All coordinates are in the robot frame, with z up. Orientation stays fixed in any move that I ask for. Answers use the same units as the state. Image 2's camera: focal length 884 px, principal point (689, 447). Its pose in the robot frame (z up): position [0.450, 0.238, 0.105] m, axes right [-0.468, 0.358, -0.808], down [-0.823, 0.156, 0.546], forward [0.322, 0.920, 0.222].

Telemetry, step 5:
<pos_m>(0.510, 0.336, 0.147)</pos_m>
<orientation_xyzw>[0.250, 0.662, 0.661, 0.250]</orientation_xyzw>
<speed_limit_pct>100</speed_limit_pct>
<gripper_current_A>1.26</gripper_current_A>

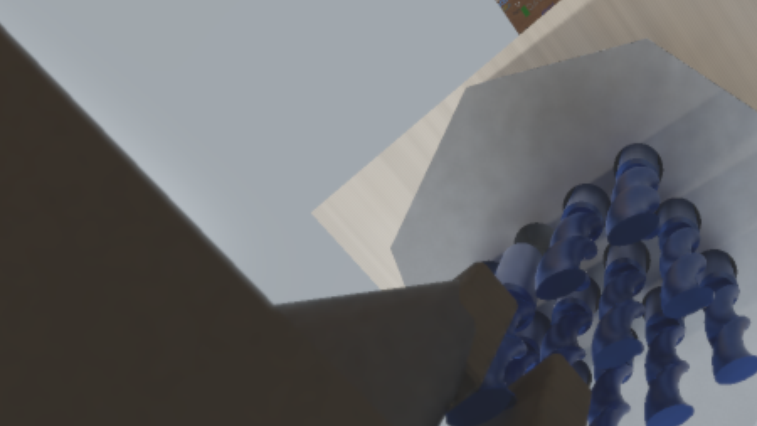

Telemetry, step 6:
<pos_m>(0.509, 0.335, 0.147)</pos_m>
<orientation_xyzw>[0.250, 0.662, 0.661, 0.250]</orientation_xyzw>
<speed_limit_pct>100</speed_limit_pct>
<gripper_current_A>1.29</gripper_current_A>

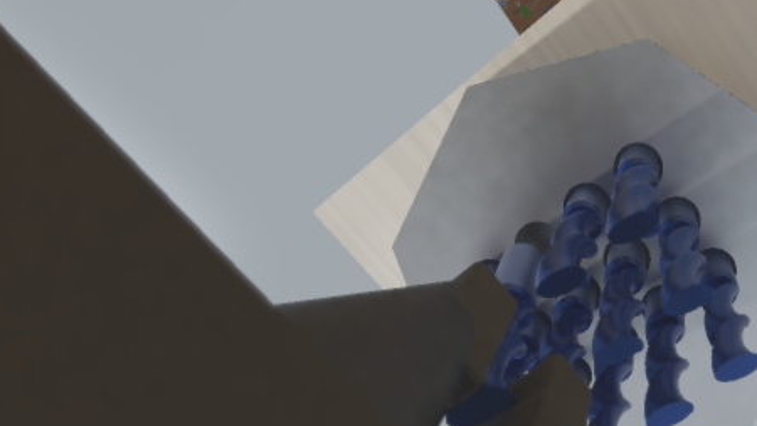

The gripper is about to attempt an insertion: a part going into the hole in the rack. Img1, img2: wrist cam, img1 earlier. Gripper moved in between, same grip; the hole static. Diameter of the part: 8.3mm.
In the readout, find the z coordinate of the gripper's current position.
0.147 m

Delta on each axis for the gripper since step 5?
(-0.001, -0.001, 0.000)

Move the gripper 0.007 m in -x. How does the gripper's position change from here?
(-0.007, 0.000, 0.000)
